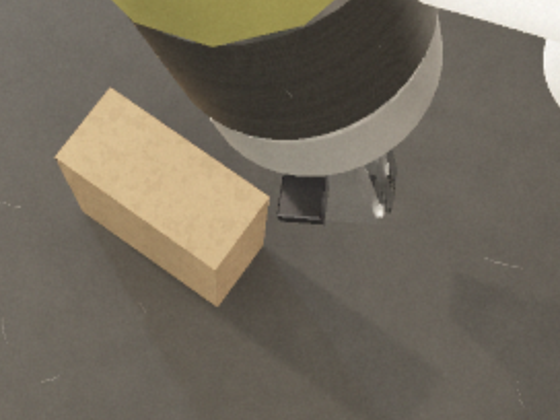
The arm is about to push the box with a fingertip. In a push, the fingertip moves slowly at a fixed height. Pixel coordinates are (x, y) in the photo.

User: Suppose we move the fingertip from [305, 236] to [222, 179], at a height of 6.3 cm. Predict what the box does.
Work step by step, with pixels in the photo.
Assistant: In the photo, it goes mostly left.
The center of mass is at [167, 204]. Projected to the push's height, it's at [163, 185].
The push's line passes above the center of mass.
Pushing left, above the center of mass, turns it counterclockwise.
Answer: It slides, and turns counterclockwise by about 25° (seen from above).
